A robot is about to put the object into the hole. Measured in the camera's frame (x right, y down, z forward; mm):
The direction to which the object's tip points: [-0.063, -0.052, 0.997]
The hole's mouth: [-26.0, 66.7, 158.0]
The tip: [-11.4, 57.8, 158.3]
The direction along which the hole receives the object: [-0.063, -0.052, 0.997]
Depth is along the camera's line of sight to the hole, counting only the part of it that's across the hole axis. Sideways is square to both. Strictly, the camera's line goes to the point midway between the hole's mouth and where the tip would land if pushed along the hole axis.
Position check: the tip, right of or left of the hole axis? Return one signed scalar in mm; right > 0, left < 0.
13.5
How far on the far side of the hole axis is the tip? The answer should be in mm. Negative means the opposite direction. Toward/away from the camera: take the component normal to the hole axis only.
-10.6
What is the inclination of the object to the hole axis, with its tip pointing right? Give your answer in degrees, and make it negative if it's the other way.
0
